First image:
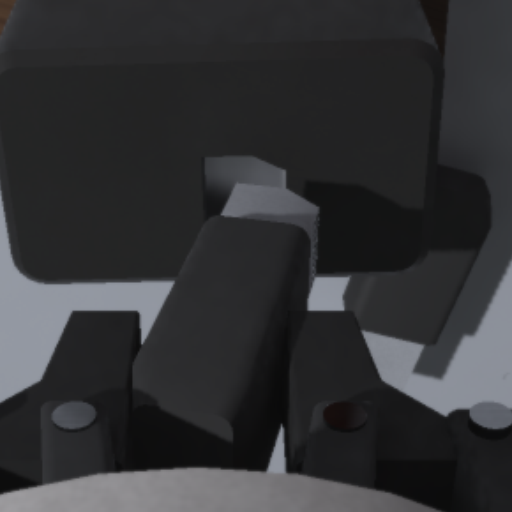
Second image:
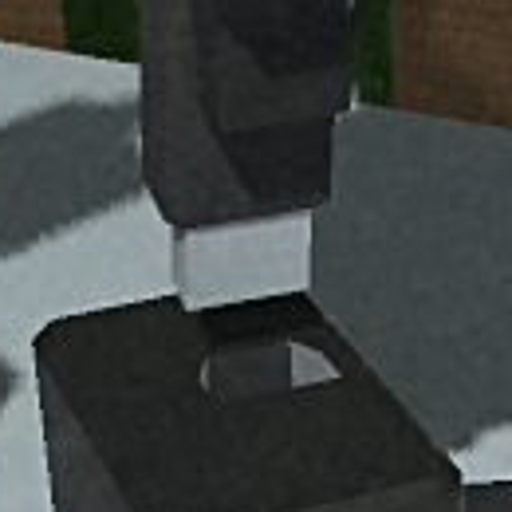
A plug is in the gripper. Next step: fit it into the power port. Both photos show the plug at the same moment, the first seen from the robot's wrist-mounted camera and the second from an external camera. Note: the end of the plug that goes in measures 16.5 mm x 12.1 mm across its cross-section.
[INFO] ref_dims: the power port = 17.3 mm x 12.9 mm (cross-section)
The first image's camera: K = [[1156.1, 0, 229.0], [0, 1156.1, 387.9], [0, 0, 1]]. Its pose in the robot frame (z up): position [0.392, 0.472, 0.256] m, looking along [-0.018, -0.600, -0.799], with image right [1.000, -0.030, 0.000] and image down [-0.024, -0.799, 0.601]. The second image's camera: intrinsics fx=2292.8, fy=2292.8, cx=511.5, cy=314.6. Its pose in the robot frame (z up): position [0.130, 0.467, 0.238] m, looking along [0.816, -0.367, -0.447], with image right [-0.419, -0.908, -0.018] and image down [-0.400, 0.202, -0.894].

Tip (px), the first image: [277, 237]
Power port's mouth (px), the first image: [244, 207]
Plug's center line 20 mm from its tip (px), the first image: [246, 312]
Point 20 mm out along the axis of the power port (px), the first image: [245, 274]
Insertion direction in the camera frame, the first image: [0.00, -0.60, 0.80]
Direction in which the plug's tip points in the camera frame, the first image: [0.23, -0.60, 0.77]
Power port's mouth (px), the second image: [263, 369]
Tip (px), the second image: [234, 274]
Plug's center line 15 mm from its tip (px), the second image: [235, 182]
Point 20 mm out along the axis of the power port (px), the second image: [253, 234]
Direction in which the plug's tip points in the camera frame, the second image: [-0.09, 0.78, 0.62]
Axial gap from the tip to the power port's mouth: 12.6 mm
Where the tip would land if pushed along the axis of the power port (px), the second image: [241, 358]
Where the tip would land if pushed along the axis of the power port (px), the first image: [274, 197]

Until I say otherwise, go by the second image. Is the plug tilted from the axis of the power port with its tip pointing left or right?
Left

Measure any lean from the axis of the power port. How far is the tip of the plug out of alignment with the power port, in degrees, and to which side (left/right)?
4 degrees, left

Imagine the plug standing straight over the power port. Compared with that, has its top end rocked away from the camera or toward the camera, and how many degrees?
Toward the camera, 13 degrees.

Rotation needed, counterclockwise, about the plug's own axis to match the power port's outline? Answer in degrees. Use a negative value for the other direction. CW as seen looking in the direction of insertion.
2

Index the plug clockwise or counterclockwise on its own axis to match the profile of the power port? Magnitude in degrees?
Counterclockwise, 2°

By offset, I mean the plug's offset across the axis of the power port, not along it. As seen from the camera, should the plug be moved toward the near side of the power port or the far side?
near

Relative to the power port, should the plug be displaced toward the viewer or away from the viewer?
Toward the viewer

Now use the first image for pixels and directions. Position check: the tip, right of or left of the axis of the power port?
Right

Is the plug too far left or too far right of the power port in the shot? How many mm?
Right, 4.7 mm
